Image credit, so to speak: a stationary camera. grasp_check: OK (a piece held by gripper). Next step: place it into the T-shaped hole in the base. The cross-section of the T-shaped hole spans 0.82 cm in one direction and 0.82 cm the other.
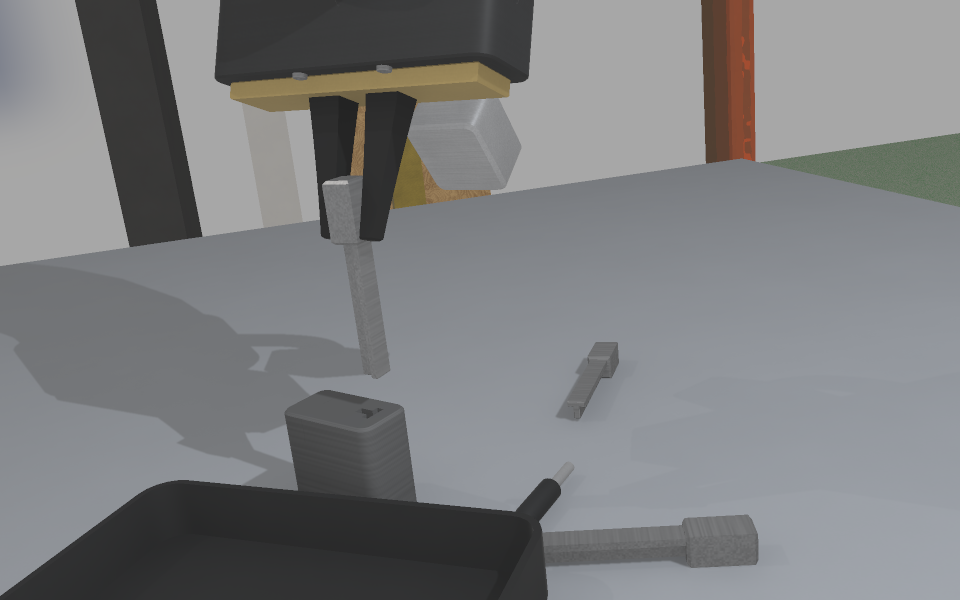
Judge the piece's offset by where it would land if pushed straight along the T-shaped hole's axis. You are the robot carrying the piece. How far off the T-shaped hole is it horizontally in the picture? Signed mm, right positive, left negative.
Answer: +5 mm

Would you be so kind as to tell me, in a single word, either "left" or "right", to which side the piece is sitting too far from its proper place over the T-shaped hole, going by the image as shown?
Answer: right

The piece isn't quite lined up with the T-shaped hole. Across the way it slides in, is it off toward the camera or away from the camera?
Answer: away

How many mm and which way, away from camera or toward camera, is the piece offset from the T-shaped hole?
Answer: 5 mm away from the camera.

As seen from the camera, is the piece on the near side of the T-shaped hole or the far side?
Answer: far
